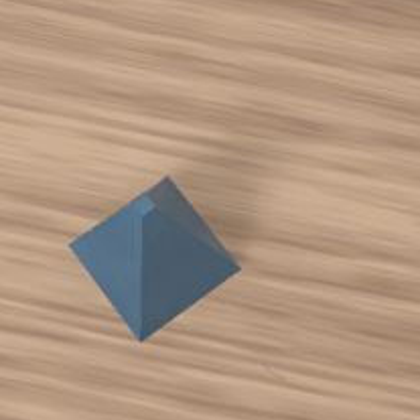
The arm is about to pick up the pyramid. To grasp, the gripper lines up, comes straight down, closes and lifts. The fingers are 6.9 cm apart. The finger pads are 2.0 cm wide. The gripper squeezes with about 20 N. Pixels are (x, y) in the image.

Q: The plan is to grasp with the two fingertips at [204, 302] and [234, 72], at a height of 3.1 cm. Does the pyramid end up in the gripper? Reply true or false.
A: false
